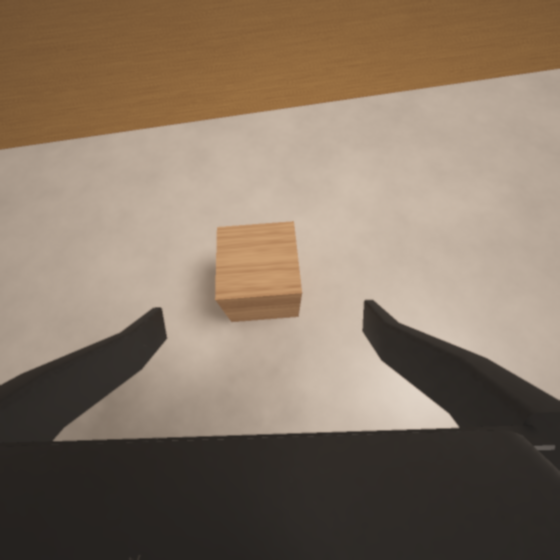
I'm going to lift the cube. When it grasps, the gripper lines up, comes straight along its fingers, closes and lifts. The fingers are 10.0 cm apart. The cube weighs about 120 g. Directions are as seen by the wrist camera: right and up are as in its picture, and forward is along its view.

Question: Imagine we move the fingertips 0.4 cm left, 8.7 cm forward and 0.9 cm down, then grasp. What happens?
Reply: It's held firmly, and lifts cleanly.

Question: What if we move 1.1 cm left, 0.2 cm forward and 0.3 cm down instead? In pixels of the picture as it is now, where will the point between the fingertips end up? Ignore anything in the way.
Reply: [241, 324]

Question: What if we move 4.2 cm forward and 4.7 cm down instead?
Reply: [267, 382]

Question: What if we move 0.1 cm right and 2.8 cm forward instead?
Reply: [267, 313]

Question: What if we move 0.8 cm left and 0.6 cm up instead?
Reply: [247, 308]

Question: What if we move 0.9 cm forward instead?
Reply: [264, 317]

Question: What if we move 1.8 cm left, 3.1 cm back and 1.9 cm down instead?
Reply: [213, 379]

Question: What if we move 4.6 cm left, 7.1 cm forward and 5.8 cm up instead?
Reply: [209, 231]

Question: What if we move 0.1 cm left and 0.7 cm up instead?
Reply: [261, 305]
